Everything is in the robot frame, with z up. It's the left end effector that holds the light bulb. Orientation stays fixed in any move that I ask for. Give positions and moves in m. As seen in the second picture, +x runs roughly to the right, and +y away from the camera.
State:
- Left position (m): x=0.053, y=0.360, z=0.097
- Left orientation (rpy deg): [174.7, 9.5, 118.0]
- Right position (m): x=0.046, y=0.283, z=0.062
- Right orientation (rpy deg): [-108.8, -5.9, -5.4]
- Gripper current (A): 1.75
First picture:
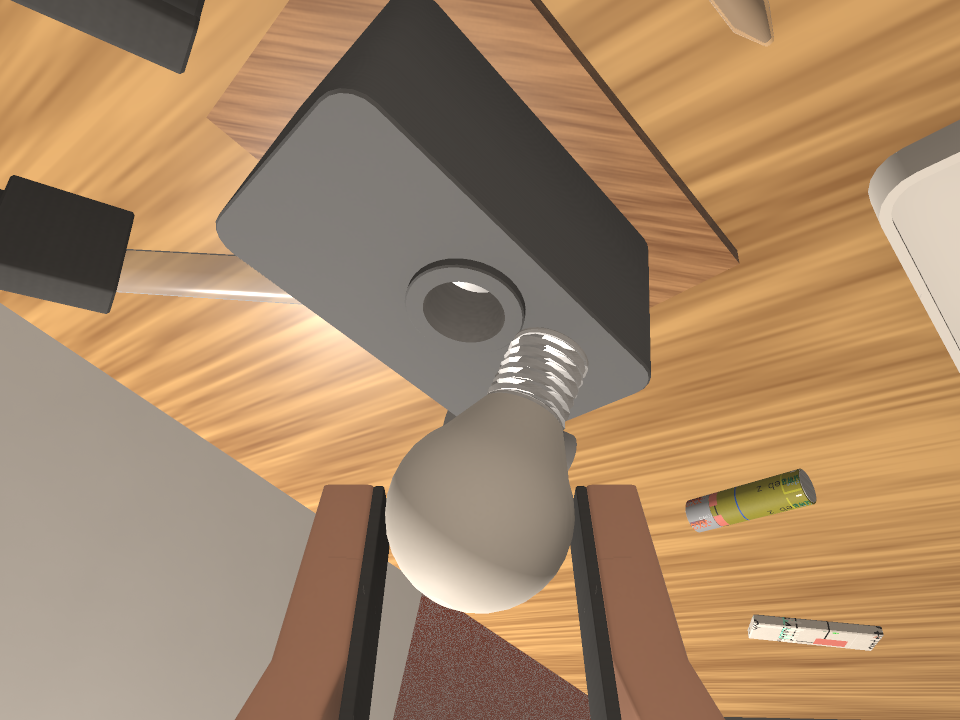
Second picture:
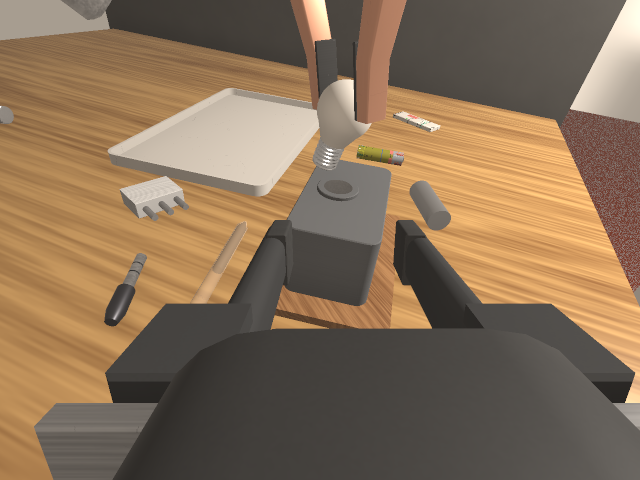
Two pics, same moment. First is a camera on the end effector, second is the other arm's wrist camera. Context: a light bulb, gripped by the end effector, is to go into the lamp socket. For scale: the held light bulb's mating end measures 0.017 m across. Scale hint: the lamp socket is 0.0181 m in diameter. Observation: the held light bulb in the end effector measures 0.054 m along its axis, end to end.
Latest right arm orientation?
[-108.8, -5.9, -5.4]
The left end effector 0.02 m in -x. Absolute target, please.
x=0.033, y=0.360, z=0.097
